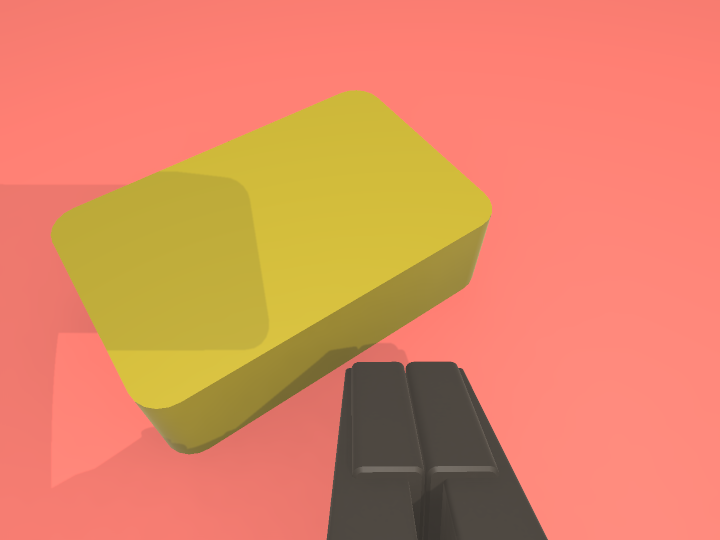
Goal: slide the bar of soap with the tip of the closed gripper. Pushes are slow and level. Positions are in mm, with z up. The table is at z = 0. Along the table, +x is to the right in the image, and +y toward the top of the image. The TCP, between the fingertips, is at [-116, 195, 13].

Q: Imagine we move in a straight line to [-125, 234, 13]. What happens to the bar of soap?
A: It slides, and turns counterclockwise by about 15° (seen from above).
